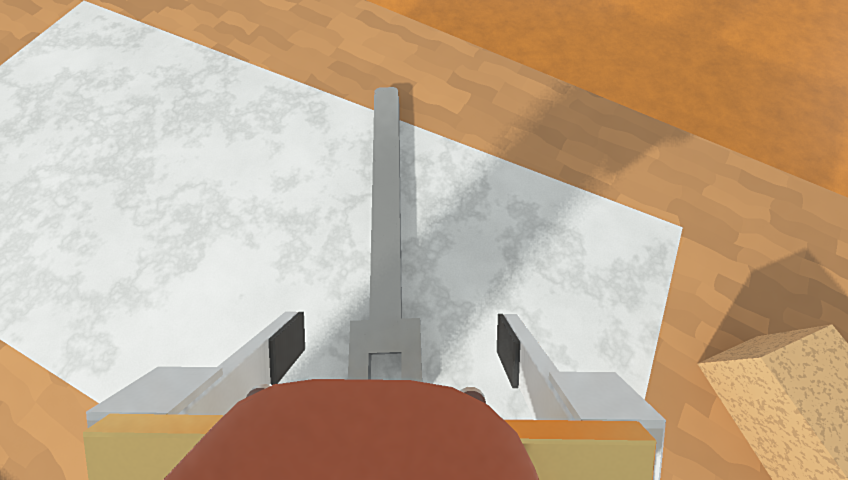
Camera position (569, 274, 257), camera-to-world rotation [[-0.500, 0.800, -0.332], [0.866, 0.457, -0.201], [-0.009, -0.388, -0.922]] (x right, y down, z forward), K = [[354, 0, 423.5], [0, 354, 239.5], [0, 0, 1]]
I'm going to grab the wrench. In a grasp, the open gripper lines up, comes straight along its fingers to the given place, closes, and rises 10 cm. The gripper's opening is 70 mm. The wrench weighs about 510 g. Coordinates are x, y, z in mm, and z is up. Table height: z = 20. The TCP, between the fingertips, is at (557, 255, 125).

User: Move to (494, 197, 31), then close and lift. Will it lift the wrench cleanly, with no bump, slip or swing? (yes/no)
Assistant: yes

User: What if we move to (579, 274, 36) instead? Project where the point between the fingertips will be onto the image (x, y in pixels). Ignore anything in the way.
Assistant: (418, 405)

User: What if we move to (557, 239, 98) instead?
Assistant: (373, 321)
